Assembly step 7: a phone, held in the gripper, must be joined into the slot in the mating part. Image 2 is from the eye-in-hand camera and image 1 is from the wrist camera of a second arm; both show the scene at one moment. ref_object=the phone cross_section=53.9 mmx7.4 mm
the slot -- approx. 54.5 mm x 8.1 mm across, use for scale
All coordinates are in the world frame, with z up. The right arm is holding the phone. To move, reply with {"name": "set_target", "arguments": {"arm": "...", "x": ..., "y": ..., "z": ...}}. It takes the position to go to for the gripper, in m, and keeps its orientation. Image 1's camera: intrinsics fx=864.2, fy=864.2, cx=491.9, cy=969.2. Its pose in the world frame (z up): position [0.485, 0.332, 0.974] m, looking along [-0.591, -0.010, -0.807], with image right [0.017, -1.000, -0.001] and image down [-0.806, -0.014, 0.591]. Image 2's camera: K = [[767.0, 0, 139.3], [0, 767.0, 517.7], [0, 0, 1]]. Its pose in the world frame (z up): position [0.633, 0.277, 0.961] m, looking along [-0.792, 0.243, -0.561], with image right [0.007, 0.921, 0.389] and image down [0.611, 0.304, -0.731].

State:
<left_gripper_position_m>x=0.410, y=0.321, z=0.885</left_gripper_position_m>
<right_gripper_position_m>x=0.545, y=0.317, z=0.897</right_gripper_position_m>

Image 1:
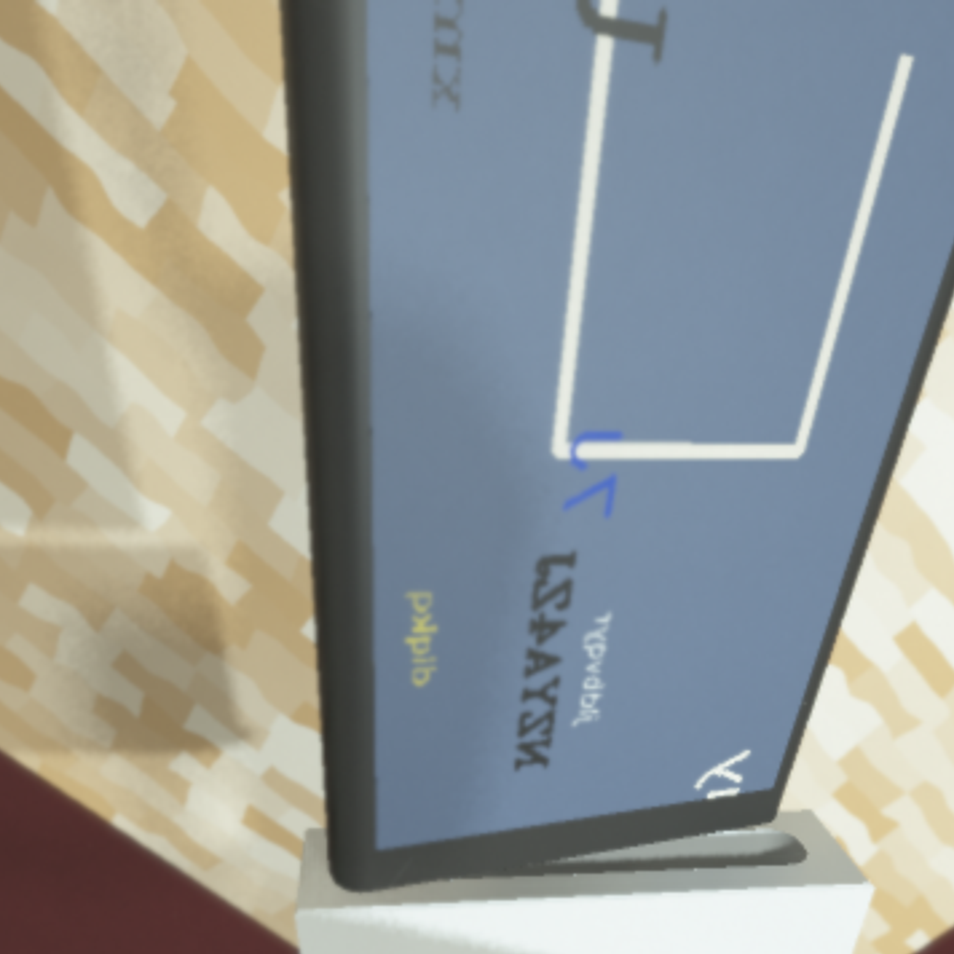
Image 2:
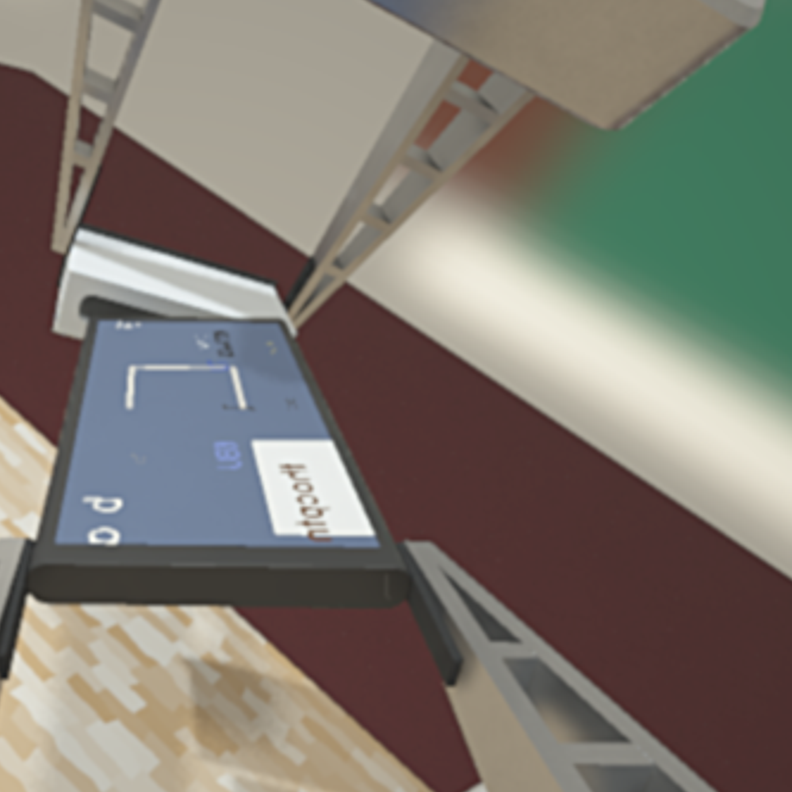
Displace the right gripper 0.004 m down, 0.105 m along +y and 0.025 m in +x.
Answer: {"name": "set_target", "arguments": {"arm": "right", "x": 0.570, "y": 0.422, "z": 0.893}}

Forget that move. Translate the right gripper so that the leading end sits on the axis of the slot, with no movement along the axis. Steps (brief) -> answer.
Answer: Now at x=0.545, y=0.317, z=0.897
Move by x=0.000, y=-0.002, z=-0.003
x: 0.545 + 0.000 = 0.545
y: 0.317 - 0.002 = 0.315
z: 0.897 - 0.003 = 0.894
So: {"name": "set_target", "arguments": {"arm": "right", "x": 0.545, "y": 0.315, "z": 0.894}}
